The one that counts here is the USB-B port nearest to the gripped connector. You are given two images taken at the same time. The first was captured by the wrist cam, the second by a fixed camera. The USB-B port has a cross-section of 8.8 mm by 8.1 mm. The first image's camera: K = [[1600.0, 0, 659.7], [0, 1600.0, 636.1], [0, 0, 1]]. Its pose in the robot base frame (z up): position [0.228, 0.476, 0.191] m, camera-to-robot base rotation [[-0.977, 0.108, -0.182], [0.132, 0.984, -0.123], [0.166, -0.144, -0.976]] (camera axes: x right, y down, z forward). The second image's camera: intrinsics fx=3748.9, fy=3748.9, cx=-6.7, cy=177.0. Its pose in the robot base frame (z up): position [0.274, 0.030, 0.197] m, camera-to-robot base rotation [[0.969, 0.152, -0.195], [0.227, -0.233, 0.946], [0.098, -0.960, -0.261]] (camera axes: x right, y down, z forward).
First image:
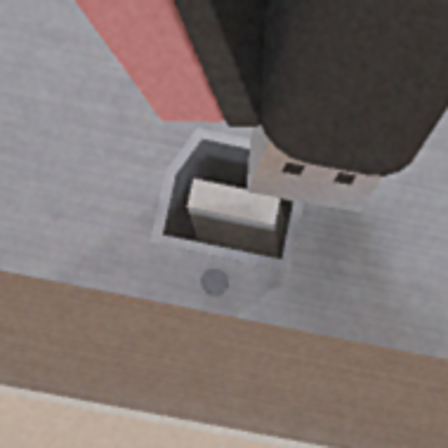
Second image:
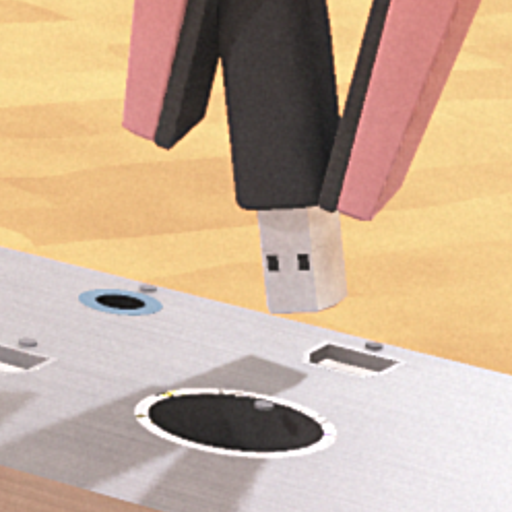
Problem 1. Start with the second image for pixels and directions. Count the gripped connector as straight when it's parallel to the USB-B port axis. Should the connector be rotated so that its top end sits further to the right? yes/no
yes
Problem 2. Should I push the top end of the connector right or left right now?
Right
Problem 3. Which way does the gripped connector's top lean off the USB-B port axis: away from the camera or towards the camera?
away
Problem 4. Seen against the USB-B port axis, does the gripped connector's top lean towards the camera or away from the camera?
away
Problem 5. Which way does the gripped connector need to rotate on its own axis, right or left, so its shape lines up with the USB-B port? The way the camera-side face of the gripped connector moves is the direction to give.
left
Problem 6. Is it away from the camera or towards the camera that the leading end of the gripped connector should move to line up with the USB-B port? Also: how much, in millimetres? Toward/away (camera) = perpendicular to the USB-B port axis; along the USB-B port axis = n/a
0 mm
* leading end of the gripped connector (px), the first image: (306, 155)
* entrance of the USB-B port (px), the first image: (233, 197)
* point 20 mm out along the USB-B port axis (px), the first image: (202, 65)
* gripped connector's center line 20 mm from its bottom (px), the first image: (369, 27)
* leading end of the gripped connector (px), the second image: (303, 306)
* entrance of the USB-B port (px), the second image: (349, 361)
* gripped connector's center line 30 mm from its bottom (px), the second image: (275, 37)
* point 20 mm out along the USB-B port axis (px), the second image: (371, 187)
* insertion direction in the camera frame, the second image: [-0.10, 0.96, 0.26]
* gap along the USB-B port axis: 6 mm
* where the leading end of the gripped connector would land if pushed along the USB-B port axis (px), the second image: (297, 353)
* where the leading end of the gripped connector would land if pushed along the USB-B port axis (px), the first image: (310, 187)
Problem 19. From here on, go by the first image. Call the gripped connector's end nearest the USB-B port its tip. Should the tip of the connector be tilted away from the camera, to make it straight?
No
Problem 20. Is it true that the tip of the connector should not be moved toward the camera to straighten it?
No
